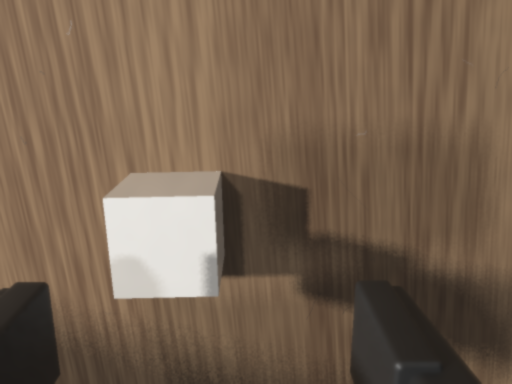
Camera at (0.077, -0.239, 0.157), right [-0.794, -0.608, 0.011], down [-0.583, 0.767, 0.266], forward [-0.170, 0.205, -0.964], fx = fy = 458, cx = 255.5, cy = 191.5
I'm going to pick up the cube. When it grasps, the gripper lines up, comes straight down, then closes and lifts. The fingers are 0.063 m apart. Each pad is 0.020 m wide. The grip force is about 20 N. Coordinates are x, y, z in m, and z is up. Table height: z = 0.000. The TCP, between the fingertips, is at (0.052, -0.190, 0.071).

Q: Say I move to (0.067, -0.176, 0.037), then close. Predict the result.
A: The fingers miss it, and close on air.
